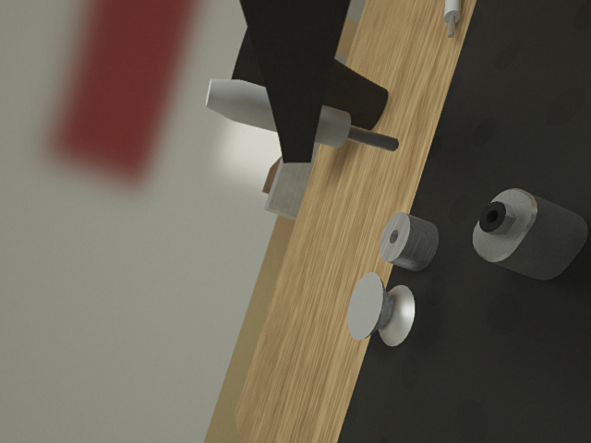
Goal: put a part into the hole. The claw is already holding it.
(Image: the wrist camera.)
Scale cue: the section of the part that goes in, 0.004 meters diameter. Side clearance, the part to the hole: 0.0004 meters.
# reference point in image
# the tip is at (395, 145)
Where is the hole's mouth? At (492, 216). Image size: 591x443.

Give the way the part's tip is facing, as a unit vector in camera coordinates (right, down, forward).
[0.93, 0.16, 0.34]
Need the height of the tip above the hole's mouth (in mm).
41
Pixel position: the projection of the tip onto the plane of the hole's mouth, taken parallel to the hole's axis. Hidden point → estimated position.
(507, 193)
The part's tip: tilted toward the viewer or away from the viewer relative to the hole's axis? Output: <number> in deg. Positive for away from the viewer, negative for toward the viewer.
10
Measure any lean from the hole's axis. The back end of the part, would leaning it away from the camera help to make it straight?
Yes
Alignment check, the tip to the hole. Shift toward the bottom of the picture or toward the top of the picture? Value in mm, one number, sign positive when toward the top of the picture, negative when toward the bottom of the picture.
-9
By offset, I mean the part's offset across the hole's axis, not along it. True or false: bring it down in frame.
True
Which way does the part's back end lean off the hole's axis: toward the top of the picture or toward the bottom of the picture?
Down
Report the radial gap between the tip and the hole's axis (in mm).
9
